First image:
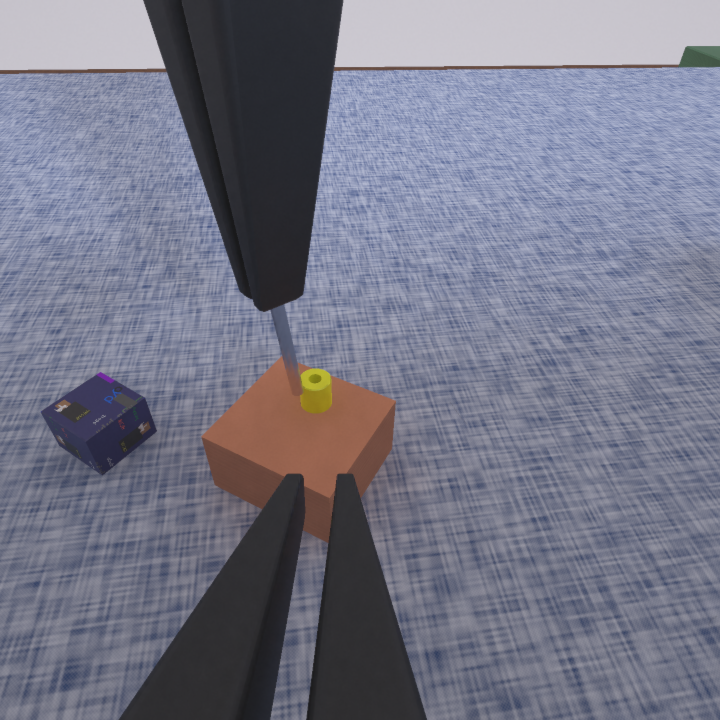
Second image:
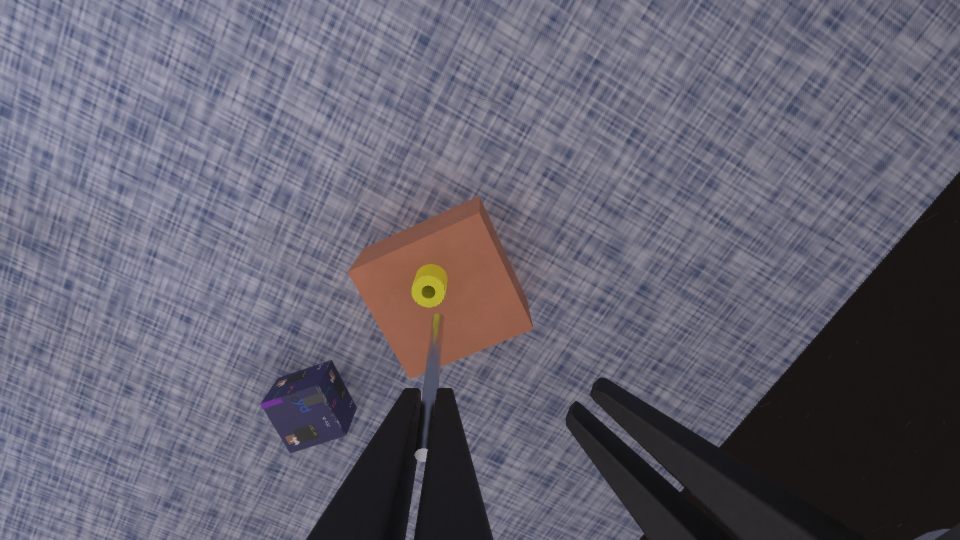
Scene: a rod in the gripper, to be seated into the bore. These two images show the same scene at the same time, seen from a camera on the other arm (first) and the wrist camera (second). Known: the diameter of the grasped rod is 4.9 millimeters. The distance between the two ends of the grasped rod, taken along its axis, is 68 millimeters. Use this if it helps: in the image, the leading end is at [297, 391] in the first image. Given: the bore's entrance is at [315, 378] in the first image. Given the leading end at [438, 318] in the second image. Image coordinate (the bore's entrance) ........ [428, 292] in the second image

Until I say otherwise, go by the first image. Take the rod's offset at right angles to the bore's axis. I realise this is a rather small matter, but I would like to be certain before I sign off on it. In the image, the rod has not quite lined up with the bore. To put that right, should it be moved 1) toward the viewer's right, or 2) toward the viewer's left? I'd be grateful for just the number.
1

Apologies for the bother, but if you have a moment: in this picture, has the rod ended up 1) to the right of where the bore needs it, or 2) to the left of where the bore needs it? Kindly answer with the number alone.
2

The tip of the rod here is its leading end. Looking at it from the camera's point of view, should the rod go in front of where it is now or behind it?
behind

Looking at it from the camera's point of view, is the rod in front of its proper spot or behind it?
front

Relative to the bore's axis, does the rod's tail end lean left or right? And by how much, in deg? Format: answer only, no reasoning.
left, 5 deg

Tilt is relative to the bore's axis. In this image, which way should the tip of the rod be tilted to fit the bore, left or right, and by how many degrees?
Left, 5 degrees

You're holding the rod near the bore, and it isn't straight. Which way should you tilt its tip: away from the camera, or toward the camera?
toward

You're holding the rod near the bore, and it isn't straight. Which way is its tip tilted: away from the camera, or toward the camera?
away
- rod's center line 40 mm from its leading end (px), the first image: [279, 314]
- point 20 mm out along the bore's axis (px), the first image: [312, 340]
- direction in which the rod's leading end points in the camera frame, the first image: [0.06, 0.69, 0.72]
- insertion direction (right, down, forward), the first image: [-0.03, 0.75, 0.66]
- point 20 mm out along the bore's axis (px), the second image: [422, 314]
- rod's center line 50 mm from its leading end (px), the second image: [428, 408]
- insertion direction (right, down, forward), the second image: [0.00, -0.35, 0.94]
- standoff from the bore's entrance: 2 mm
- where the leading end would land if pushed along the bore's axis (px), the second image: [438, 316]
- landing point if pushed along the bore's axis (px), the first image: [297, 394]

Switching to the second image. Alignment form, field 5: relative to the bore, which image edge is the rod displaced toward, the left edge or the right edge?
Right edge

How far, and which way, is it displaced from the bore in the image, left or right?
6 mm right
